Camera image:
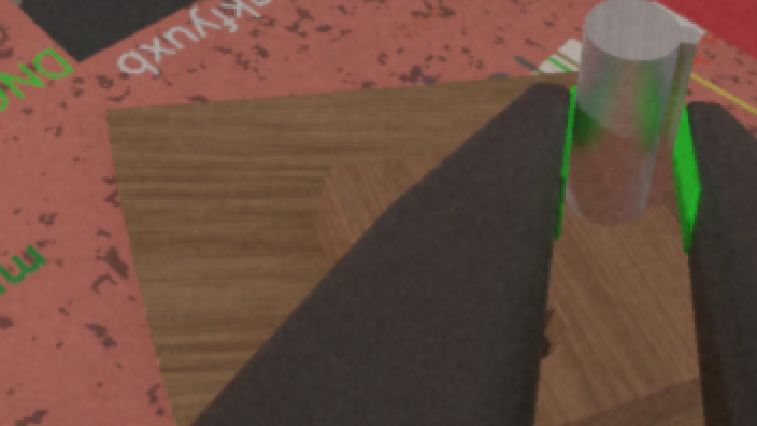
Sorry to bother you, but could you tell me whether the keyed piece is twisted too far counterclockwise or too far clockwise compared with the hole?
Clockwise
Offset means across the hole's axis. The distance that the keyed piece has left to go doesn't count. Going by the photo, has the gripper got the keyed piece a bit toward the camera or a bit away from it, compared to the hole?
A bit toward the camera, 3 mm.
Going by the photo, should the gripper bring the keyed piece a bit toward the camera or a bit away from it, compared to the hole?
A bit away from the camera, 3 mm.
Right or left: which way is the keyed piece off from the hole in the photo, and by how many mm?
Right, 4 mm
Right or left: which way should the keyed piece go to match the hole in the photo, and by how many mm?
Left, 4 mm
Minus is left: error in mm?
4 mm
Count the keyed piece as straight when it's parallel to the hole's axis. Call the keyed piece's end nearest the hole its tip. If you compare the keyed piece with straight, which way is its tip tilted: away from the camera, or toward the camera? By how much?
Away from the camera, 9 degrees
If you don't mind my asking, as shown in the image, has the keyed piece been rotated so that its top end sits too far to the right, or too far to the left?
Its top end sits 11° too far to the left.
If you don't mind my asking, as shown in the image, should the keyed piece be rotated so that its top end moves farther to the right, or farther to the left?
Its top end should move 11° farther to the right.
